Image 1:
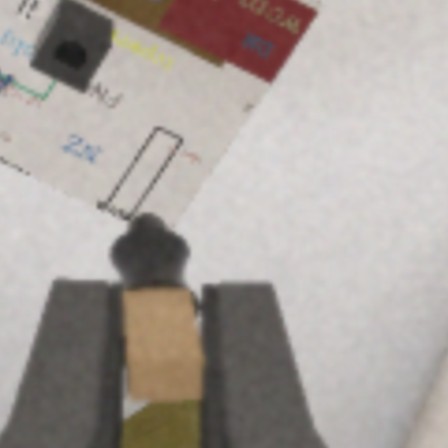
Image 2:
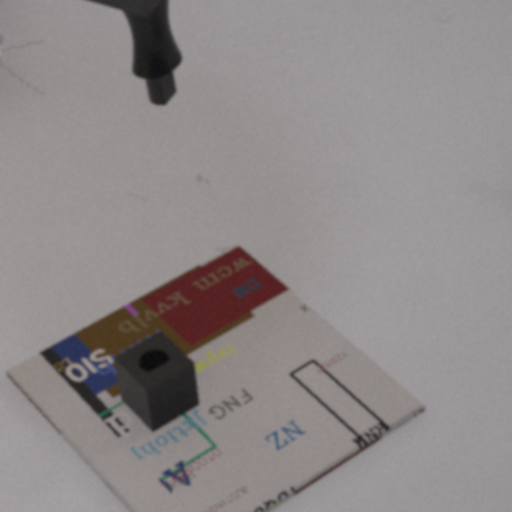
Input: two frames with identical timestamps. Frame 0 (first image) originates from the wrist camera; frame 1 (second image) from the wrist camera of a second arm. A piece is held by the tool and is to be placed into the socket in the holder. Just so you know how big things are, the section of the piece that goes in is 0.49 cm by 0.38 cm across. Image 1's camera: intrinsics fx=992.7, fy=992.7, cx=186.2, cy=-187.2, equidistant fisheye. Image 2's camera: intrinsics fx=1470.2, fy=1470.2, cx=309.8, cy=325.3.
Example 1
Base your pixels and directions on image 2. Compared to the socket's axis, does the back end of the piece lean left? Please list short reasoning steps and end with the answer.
Leading end at (163, 97)
10 mm back along its center line: (153, 43)
If it were straight, that would be at (157, 46)
The difference has a component of 3.7 px left
At about 6.39 px/mm, that's 3.7 / 6.39 = 0.6 mm
Its back end leans asin(0.6 / 10) = 3° that way, so its leading end points right
So: yes
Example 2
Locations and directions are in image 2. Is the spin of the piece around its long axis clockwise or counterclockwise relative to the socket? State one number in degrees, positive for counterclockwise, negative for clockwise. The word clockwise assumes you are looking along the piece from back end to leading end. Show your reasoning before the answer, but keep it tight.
Across its leading end, its midline runs from (153, 96) to (174, 99)
Matched to the socket, that would run from (157, 93) to (170, 102)
So it's rolled about 29° counterclockwise
So: +29
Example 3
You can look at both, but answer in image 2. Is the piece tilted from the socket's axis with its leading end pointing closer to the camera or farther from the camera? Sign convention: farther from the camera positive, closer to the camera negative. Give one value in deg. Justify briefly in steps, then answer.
Leading end at (163, 97)
10 mm back along its center line: (153, 43)
If it were straight, that would be at (157, 46)
The difference has a component of 3.2 px farther from the camera
At about 3.7 px/mm, that's 3.2 / 3.7 = 0.9 mm
Its back end leans asin(0.9 / 10) = 5° that way, so its leading end points closer to the camera
So: -5
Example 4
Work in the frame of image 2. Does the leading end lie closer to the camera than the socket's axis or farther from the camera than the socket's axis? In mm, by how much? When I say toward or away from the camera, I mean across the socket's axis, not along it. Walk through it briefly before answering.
Image 2: leading end at (163, 97), socket at (154, 360)
Image 1: leading end at (146, 228), socket at (70, 56)
Let g be the gap along the axis, d the offset away from image 2's camera, and s the offset to the right in image 2
s ≈ 7.6 mm
In image 2 it looks 41.7 mm out along the axis: 0.69 g + 0.73 d - 0.02 s = 41.7
In image 1 it looks 20.4 mm out along the axis: 0.42 g - 0.59 d + 0.69 s = 20.4
Solving: g = 50.1 mm, d = 10.0 mm
So: farther, 10.0 mm
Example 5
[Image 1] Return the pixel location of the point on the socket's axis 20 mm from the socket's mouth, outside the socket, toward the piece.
(62, 109)
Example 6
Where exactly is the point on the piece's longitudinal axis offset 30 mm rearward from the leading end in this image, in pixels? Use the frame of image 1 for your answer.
(163, 369)
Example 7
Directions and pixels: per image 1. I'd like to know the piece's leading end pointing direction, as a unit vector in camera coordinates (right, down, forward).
[-0.09, -0.09, 0.99]
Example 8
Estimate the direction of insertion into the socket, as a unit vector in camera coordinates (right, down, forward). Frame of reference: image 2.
[0.03, 0.70, 0.72]
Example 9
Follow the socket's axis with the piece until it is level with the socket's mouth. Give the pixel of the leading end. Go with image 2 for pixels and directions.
(190, 316)
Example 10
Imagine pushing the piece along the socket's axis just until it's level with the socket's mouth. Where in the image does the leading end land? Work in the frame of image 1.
(143, 64)
